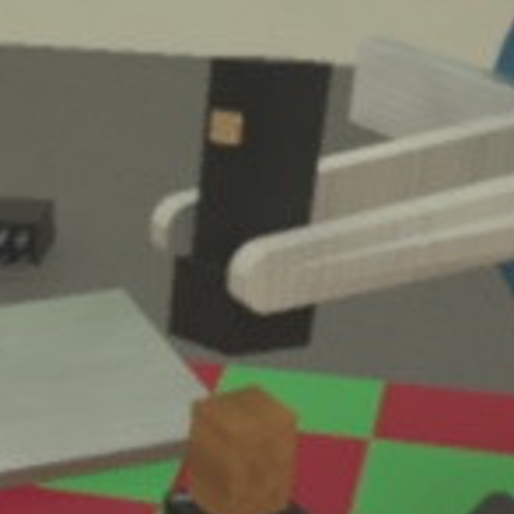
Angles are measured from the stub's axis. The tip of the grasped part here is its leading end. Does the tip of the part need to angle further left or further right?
Further right
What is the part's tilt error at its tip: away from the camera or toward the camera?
The tip is off by 11.0° toward the camera.
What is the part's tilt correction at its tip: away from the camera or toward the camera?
The tip needs 11.0° away from the camera.
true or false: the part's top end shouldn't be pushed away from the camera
true
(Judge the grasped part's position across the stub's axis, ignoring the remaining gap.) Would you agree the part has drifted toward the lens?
No
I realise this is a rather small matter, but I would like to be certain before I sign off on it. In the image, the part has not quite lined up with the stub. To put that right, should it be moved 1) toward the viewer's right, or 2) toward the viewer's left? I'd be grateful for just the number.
1
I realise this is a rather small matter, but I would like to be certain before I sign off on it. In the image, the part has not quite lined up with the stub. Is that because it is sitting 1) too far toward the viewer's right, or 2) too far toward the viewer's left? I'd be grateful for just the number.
2
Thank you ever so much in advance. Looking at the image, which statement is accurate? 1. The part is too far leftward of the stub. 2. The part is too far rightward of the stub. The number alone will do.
1
